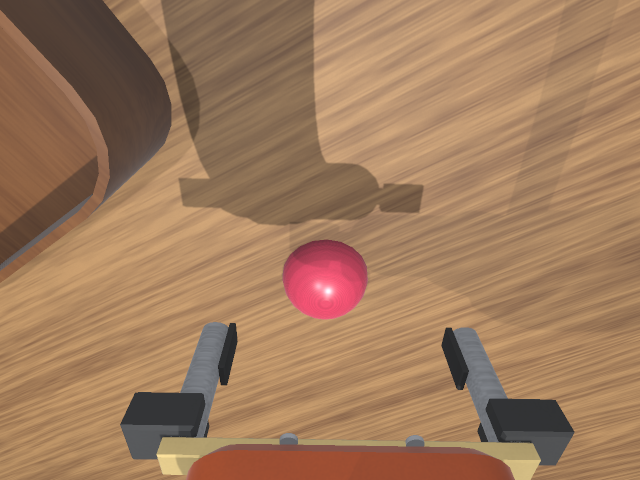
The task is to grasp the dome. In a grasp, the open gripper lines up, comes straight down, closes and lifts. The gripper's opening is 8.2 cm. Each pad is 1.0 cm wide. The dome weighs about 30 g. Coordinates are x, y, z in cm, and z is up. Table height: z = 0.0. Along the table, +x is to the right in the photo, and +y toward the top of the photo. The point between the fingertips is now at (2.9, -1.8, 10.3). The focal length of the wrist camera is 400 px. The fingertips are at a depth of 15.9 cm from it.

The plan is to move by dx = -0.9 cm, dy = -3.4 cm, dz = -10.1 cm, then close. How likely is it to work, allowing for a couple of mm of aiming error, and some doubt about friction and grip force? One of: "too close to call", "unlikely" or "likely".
too close to call

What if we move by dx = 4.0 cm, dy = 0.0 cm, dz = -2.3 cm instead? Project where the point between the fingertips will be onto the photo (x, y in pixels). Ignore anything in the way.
(428, 297)

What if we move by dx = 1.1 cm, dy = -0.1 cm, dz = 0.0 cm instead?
(369, 336)
